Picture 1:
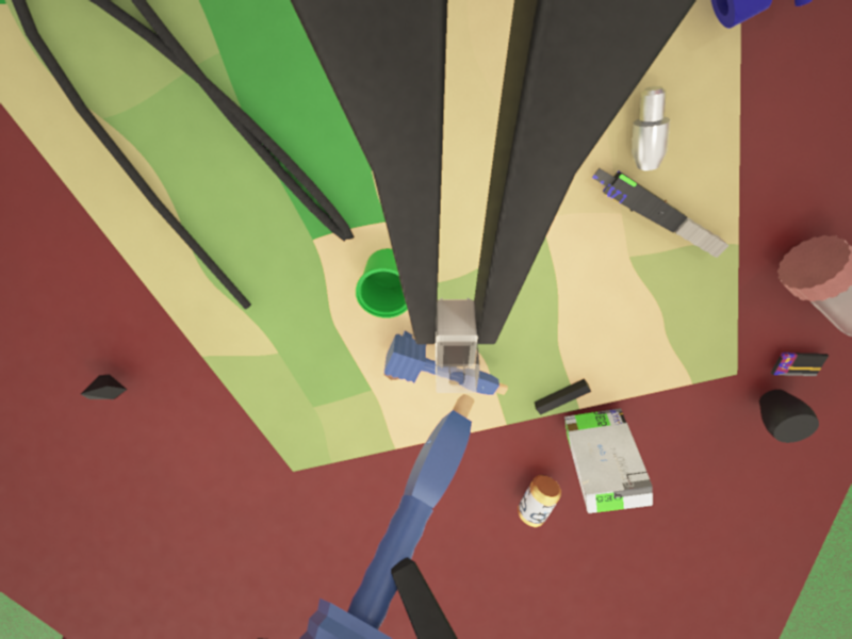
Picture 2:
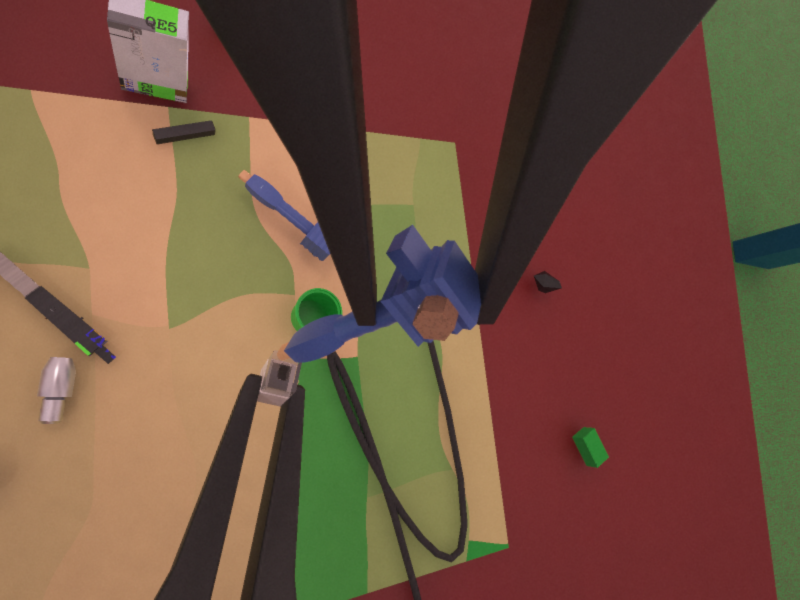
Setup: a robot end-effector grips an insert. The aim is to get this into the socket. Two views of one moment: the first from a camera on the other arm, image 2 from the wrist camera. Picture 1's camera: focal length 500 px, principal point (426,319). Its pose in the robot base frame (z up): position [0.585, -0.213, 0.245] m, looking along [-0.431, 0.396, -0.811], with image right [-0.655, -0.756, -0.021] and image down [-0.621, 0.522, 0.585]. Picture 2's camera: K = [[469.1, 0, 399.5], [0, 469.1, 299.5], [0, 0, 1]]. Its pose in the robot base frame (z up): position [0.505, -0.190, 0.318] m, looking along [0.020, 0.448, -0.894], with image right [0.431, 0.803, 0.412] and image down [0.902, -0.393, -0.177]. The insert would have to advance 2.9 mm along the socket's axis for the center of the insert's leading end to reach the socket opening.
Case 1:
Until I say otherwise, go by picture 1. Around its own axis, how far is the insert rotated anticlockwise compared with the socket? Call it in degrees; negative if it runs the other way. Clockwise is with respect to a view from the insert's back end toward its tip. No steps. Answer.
-20
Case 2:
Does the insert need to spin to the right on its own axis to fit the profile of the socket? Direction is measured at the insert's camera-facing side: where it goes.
No
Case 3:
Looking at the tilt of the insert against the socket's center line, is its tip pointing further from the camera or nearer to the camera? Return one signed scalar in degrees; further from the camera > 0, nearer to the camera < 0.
-3
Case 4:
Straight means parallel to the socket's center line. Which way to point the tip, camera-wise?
Away from the camera.
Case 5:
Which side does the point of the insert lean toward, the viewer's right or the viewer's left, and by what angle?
The viewer's right, 26°
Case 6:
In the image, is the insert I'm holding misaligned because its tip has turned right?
Yes
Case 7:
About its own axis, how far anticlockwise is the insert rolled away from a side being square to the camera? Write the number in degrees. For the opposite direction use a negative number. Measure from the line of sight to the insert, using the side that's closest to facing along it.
-12
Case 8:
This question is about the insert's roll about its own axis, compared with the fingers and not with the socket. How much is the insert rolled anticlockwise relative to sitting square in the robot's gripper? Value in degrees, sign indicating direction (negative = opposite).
-26
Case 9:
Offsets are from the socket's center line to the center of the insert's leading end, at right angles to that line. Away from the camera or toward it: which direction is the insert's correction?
Toward the camera.
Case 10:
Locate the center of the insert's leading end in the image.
(466,399)
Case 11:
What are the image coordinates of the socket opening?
(457,379)
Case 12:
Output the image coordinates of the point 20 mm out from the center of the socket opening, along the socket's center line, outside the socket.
(460,450)
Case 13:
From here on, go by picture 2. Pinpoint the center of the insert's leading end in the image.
(282,352)
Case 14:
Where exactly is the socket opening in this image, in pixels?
(284,371)
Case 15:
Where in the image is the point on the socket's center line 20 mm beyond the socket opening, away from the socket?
(298,353)
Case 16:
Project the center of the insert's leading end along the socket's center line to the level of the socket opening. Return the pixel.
(281,355)
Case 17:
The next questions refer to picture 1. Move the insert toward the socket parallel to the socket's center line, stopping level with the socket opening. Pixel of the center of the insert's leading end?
(465,390)
